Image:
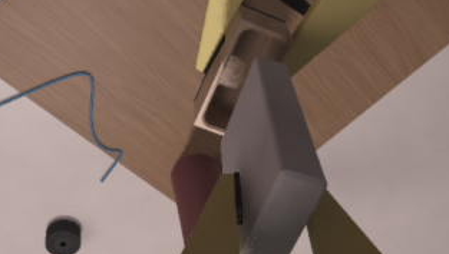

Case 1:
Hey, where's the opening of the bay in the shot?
(241,84)

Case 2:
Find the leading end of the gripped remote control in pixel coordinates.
(252,106)

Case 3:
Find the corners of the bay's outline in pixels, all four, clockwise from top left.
(244,26), (285,43), (238,135), (200,122)

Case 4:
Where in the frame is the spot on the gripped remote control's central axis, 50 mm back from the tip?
(264,175)

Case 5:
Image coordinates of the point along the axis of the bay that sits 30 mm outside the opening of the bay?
(246,115)

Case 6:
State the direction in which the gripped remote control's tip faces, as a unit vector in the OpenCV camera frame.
[0.05, -0.54, 0.84]

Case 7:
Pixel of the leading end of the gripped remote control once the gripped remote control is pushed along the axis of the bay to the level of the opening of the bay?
(248,87)

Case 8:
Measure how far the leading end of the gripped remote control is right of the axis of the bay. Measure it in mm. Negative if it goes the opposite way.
2.8

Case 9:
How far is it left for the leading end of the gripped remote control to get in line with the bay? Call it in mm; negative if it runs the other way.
2.8

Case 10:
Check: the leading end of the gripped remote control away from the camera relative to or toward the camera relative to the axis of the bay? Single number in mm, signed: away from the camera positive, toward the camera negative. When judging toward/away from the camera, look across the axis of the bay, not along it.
2.1

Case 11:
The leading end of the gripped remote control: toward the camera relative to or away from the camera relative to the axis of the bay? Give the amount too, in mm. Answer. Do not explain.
Away, 2.1 mm

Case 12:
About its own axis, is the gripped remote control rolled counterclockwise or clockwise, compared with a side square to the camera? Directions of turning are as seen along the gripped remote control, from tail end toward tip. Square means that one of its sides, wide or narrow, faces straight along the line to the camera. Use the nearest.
Clockwise

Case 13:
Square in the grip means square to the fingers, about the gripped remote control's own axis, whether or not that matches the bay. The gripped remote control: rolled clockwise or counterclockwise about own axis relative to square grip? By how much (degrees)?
Clockwise, 20 degrees

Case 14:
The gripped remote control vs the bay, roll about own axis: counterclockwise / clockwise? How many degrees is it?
Counterclockwise, 4 degrees

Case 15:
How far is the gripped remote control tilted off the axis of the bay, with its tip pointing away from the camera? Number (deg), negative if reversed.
-1
